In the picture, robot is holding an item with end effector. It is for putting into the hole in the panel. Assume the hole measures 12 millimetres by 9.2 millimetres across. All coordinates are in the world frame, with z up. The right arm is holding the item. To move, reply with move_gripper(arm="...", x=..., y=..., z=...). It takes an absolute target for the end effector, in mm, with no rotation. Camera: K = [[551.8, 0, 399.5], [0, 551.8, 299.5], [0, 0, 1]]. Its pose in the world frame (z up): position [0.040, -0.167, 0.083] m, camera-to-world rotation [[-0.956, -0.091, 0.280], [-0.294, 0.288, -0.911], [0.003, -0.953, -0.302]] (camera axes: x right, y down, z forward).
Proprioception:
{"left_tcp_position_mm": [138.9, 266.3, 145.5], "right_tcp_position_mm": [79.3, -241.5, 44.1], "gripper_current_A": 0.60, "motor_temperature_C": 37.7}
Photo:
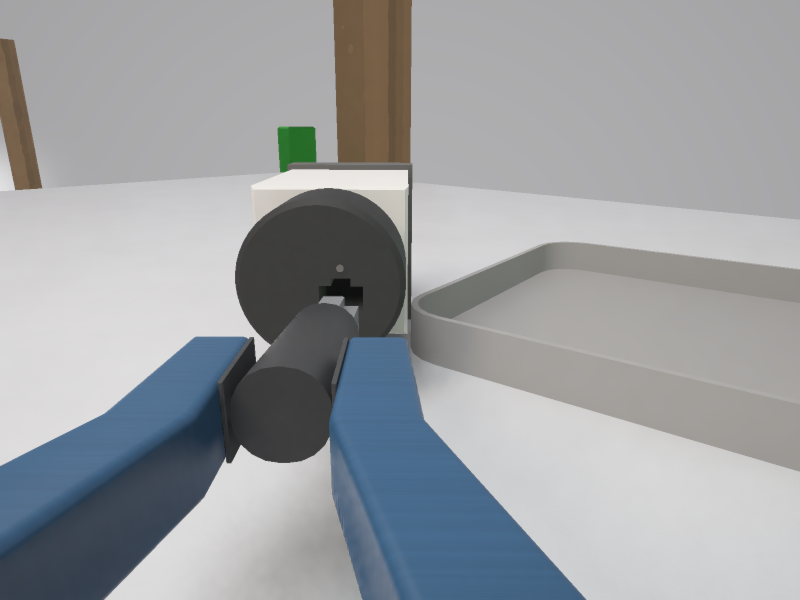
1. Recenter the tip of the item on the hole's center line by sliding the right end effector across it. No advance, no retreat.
move_gripper(arm="right", x=79.8, y=-241.3, z=43.4)

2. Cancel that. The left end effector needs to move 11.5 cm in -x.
move_gripper(arm="left", x=23.9, y=266.3, z=145.5)
